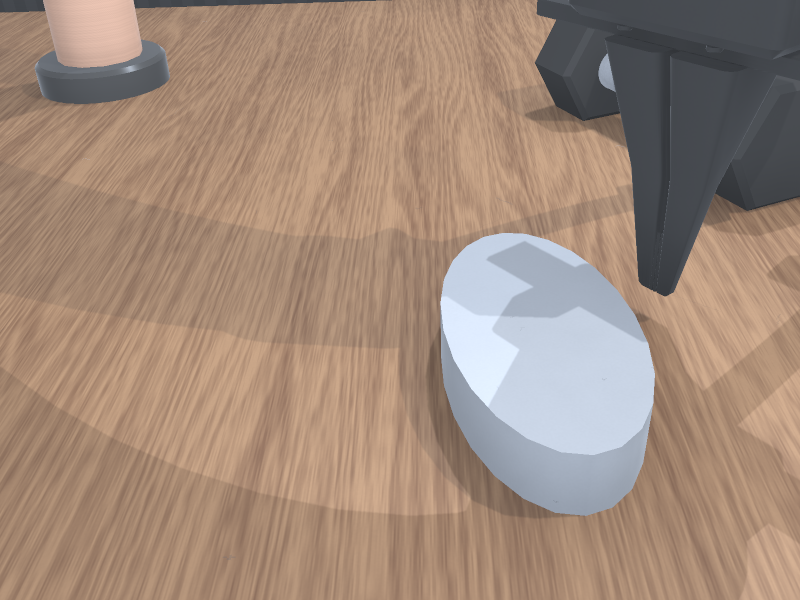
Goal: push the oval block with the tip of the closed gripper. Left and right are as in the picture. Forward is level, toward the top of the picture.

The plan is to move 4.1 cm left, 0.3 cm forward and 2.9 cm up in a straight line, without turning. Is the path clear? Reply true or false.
true
